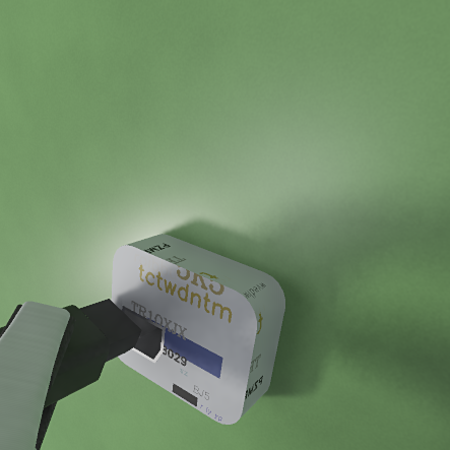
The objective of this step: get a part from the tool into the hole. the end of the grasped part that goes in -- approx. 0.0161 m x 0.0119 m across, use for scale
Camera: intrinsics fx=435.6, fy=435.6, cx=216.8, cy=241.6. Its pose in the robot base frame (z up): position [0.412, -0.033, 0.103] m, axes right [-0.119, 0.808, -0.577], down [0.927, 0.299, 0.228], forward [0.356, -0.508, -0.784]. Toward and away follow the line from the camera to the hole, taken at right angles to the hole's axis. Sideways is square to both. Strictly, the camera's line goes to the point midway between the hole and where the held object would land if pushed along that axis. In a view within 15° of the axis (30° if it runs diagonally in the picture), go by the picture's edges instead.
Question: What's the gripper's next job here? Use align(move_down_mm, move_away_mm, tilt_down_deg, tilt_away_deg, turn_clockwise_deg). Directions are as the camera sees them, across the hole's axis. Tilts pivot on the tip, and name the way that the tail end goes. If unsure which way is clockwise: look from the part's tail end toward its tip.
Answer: align(5.4, -4.9, 4, 3, -16)
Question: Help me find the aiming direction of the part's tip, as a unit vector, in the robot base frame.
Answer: [0.08, 0.01, -1.00]
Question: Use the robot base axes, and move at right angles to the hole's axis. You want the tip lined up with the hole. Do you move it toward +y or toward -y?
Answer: +y
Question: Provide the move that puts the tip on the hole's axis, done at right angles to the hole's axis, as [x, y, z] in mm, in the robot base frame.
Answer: [0.6, 7.3, 0.0]
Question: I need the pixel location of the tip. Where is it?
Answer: x=120, y=327
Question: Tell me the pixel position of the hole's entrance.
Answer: x=141, y=335
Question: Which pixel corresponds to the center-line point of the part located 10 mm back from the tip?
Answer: x=95, y=338
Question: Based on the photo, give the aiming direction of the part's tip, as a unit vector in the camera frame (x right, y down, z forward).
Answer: [0.57, -0.15, 0.80]
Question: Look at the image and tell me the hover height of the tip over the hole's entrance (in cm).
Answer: 0.2 cm
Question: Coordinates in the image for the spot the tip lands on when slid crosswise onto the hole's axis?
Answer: x=136, y=338
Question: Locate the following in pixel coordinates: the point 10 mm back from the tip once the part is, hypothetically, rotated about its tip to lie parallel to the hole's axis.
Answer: x=95, y=340
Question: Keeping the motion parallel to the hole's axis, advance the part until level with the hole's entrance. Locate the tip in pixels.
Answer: x=125, y=325
